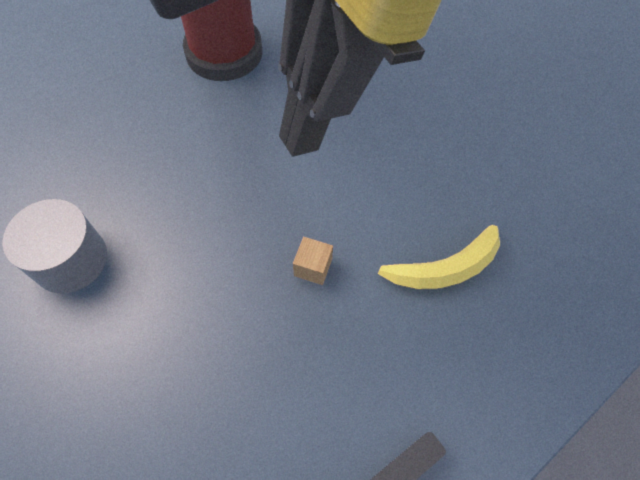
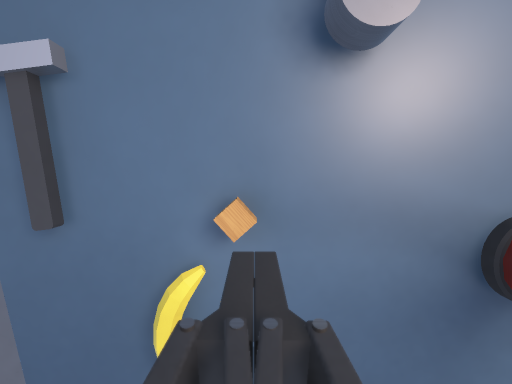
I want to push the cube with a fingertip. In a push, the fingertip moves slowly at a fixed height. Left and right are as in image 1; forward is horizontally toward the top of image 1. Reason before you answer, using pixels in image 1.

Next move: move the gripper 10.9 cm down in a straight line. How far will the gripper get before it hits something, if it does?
Path of the gripper's tip: (298, 142) to (302, 222)
Height above the table: 16.8 cm to 5.9 cm
Nothing is in the way.
Answer: All the way
